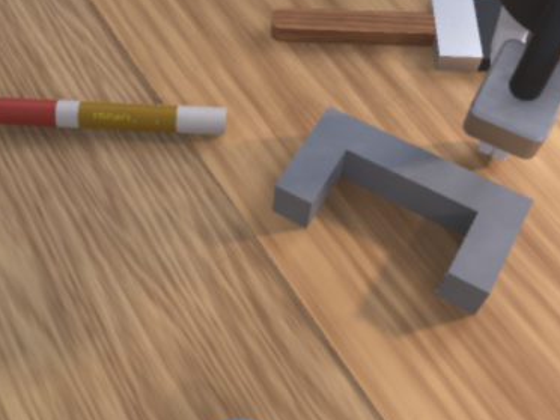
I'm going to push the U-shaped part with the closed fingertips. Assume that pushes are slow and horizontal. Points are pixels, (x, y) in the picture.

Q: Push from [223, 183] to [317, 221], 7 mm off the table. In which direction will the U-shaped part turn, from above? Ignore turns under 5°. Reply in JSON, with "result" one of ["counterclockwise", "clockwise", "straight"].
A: {"result": "counterclockwise"}

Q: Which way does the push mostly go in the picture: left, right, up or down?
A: right
